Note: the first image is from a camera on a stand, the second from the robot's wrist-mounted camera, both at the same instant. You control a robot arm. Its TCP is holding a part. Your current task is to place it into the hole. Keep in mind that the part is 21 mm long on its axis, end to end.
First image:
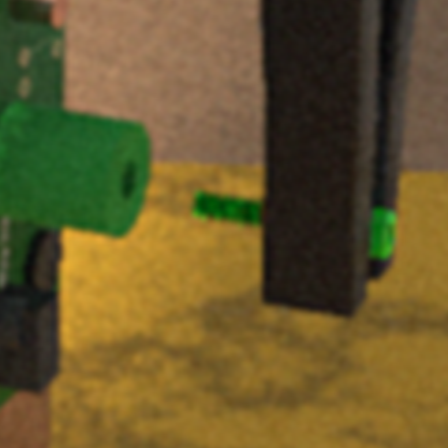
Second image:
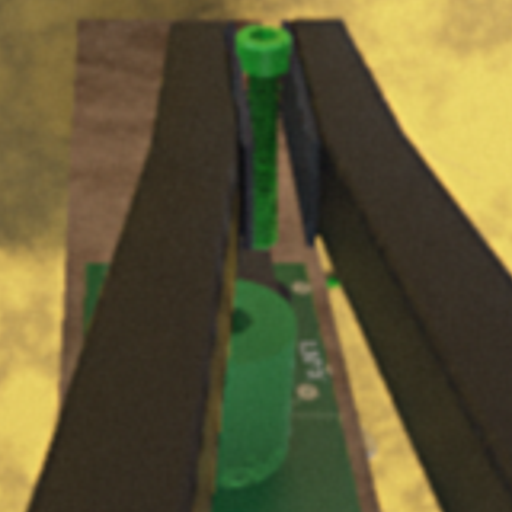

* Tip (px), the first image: (196, 203)
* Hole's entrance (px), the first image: (128, 180)
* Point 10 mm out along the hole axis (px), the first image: (217, 196)
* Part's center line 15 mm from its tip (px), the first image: (336, 225)
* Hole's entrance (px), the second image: (229, 320)
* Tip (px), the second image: (261, 239)
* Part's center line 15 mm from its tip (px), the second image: (262, 93)
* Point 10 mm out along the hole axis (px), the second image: (234, 227)
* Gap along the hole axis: 8.6 mm
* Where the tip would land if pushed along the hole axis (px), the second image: (256, 319)
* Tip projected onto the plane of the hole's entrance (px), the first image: (119, 189)
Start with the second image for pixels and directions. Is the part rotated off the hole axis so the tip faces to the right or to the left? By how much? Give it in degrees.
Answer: 3° right
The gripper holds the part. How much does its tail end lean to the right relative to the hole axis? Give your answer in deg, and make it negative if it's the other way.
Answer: -3
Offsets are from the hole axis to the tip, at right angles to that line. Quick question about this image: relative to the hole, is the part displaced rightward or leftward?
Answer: It's displaced rightward.
